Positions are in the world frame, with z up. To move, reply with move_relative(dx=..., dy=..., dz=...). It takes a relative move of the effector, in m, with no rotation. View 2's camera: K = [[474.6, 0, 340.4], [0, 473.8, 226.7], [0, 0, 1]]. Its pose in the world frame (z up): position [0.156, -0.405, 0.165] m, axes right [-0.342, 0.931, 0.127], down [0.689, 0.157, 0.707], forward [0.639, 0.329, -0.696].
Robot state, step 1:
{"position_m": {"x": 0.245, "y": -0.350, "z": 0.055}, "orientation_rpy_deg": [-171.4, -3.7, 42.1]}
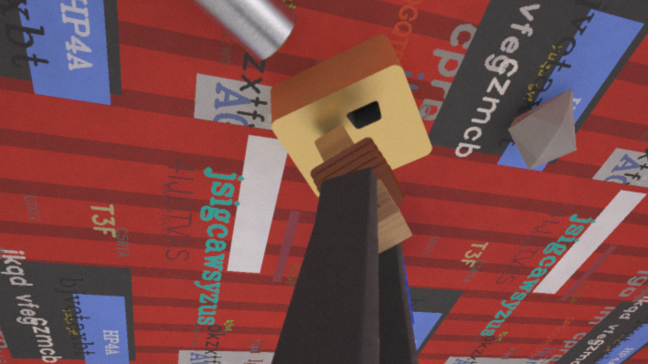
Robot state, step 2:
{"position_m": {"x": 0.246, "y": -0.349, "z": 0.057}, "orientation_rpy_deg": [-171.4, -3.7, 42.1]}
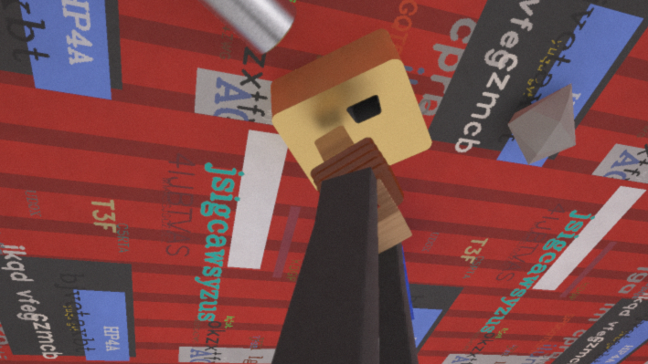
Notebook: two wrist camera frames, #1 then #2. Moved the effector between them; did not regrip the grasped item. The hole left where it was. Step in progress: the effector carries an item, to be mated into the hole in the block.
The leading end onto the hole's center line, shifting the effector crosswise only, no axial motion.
move_relative(dx=-0.012, dy=0.010, dz=0.000)
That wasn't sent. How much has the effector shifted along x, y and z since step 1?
{"x": 0.001, "y": 0.001, "z": 0.002}
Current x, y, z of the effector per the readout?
{"x": 0.246, "y": -0.349, "z": 0.057}
